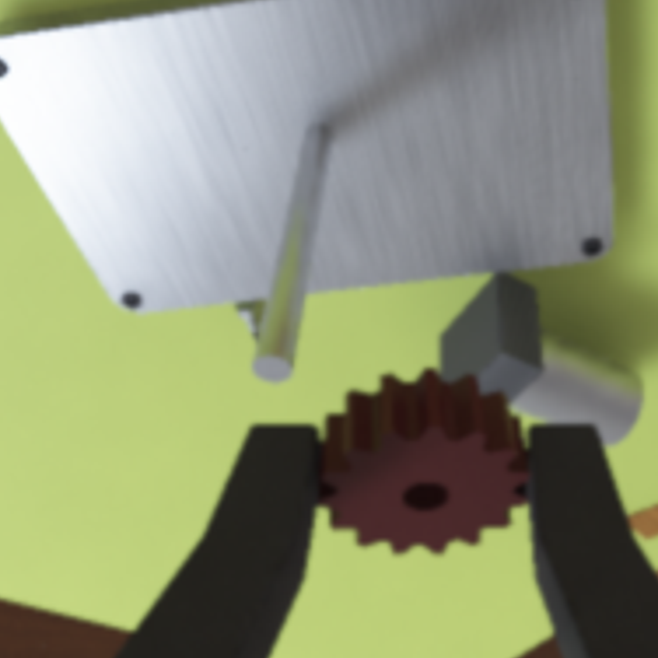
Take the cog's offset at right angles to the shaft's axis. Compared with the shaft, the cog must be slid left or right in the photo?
Left
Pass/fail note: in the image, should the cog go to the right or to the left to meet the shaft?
To the left
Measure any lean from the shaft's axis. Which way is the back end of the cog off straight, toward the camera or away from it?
Toward the camera, by 3°.
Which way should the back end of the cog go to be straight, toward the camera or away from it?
Away from the camera, by 3°.
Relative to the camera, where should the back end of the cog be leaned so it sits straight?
Away from the camera
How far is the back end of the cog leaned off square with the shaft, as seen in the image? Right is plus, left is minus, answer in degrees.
4°
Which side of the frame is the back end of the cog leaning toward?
Right
